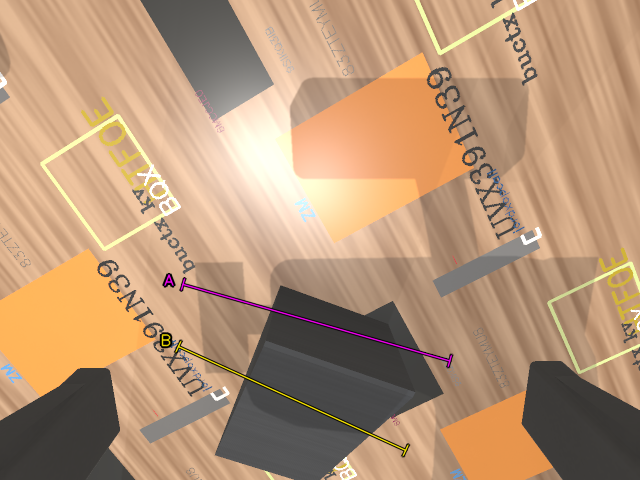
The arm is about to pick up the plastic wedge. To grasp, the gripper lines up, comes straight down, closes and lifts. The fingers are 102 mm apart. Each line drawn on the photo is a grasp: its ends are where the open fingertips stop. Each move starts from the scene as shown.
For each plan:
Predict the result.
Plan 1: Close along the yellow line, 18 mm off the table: It's held firmly, and lifts cleanly.
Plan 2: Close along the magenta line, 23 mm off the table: It's held firmly, and lifts cleanly.
